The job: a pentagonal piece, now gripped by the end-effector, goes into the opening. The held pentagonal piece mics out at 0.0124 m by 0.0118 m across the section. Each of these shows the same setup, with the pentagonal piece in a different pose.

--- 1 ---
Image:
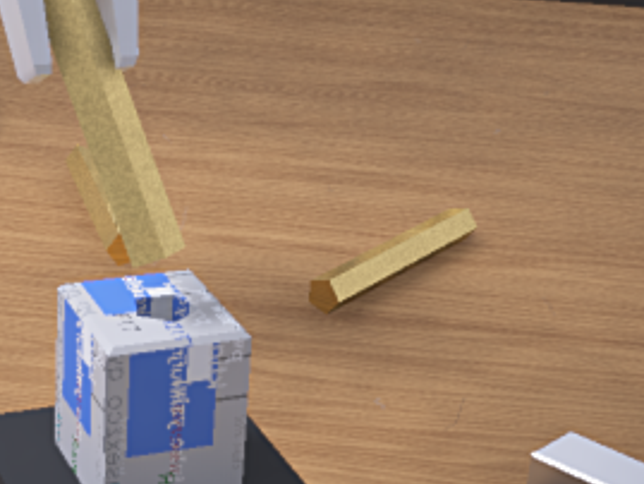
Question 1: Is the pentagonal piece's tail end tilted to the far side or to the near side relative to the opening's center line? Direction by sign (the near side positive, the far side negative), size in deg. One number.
-16
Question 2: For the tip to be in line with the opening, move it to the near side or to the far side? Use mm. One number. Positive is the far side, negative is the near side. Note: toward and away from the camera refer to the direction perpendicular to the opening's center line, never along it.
+1.0
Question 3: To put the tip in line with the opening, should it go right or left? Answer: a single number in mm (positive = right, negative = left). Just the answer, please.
+2.1
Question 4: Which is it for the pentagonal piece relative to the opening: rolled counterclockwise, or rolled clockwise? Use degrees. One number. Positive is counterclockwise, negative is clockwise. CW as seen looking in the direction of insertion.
+1
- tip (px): (156, 257)
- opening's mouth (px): (164, 307)
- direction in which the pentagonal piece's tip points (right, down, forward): [0.35, 0.93, 0.13]
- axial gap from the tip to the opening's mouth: 12.3 mm

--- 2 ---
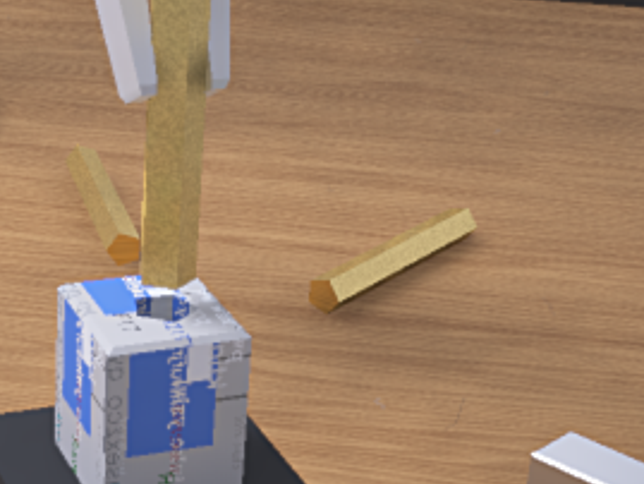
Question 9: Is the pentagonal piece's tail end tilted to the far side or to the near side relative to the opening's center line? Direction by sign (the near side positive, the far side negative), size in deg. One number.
0
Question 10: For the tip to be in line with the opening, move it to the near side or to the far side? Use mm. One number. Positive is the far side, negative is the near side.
0.0
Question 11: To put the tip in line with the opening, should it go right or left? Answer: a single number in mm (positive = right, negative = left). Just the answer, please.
0.0
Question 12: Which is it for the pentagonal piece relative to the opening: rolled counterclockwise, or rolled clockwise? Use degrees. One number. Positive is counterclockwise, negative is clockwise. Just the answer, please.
0
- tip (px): (165, 278)
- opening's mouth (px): (164, 307)
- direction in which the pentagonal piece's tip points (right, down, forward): [-0.02, 0.91, 0.42]
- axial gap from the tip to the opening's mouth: 7.0 mm

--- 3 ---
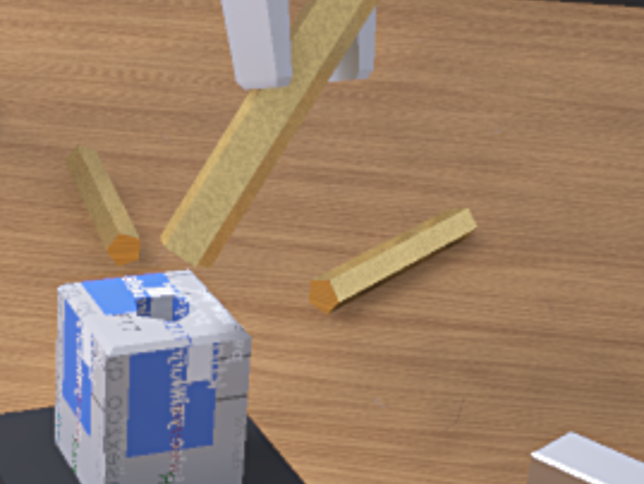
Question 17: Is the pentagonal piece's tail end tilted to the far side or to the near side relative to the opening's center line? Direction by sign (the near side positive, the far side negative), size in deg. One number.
-12
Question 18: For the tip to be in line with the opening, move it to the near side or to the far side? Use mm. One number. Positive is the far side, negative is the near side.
+8.1
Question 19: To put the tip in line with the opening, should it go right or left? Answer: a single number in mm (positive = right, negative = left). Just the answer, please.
-3.6
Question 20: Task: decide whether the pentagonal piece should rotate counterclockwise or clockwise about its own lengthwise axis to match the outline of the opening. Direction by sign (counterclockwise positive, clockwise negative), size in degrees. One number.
-1
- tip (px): (183, 253)
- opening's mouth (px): (164, 307)
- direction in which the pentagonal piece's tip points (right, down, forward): [-0.51, 0.83, 0.22]
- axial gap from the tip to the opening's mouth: 16.5 mm

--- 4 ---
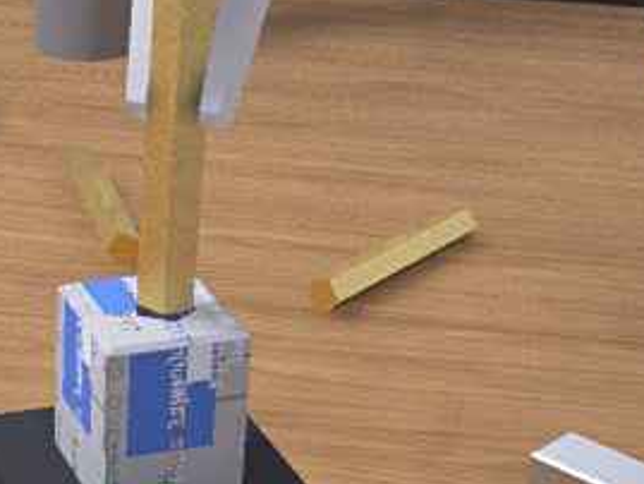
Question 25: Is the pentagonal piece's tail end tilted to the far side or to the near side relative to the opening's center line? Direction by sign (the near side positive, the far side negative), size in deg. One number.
-1
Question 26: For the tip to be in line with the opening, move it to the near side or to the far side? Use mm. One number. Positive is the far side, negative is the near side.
0.0
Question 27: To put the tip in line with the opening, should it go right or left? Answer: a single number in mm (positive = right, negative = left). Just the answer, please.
-0.2
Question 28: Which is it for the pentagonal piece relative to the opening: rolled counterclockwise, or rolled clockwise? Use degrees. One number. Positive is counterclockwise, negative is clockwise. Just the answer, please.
-26
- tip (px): (165, 301)
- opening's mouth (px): (164, 307)
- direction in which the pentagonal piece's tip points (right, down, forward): [-0.04, 0.91, 0.41]
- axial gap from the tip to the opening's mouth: 1.5 mm

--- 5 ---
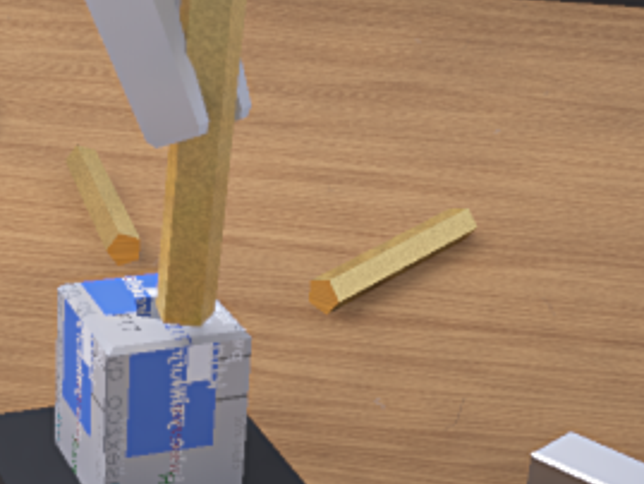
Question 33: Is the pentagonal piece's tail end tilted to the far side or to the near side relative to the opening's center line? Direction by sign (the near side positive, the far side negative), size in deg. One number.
+4
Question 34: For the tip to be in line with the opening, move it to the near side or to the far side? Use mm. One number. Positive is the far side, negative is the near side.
+14.8
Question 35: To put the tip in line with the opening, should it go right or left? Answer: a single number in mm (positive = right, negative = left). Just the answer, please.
-4.3
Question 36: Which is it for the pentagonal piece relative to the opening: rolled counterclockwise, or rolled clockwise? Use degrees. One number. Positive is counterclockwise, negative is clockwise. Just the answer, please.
+10
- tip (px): (184, 312)
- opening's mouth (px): (164, 307)
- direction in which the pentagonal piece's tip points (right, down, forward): [-0.05, 0.87, 0.49]
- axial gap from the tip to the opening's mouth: 6.1 mm

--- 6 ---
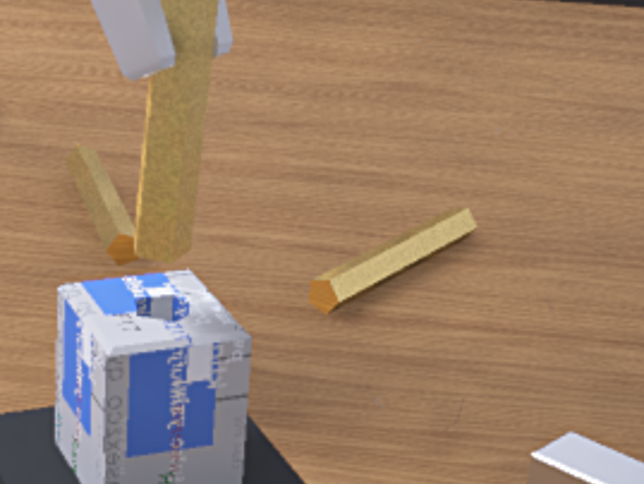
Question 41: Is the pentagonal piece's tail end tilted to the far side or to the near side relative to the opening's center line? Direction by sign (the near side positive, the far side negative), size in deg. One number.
+3
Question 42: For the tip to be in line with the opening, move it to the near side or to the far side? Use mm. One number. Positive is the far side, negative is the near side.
+4.1
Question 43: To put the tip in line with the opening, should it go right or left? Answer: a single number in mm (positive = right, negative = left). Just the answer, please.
+1.5
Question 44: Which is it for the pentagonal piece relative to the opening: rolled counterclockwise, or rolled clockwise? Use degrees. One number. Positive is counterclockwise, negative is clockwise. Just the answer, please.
+1
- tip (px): (159, 249)
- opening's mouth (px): (164, 307)
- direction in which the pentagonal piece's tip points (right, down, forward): [-0.07, 0.88, 0.47]
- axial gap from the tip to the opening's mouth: 15.4 mm

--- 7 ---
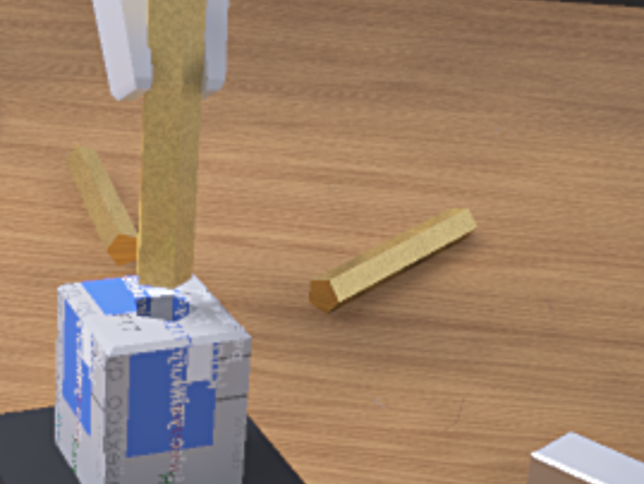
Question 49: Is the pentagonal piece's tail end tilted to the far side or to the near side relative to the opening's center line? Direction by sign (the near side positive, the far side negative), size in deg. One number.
0
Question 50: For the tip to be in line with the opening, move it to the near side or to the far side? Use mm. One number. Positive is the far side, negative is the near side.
0.0
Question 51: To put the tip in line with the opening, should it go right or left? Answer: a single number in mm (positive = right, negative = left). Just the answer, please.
+0.7
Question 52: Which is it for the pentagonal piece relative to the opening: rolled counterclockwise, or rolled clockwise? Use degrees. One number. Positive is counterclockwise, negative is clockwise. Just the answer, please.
0
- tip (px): (162, 278)
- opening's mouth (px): (164, 307)
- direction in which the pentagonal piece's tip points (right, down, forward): [-0.02, 0.91, 0.42]
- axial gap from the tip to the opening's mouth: 7.0 mm

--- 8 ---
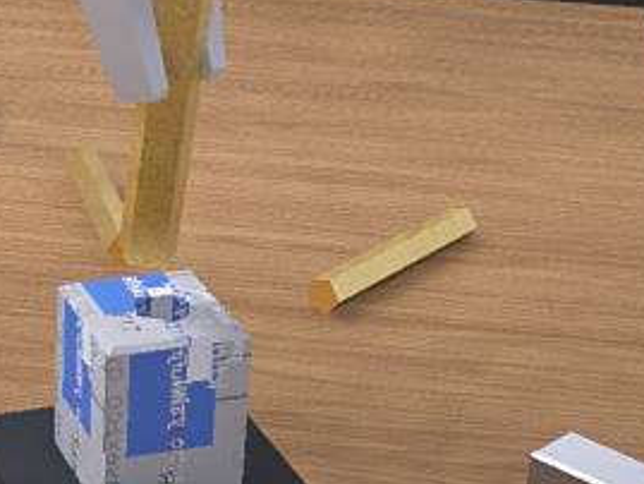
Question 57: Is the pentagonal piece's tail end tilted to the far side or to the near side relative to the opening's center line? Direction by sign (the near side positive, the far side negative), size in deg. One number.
+13
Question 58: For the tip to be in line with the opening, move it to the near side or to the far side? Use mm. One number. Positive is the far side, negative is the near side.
+0.8
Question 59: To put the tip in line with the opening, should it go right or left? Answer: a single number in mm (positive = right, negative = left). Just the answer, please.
+4.2
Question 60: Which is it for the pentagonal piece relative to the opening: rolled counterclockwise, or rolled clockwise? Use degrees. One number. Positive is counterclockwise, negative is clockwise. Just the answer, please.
+13
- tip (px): (146, 252)
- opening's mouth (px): (164, 307)
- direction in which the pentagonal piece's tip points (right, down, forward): [-0.09, 0.79, 0.61]
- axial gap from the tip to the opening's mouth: 13.2 mm
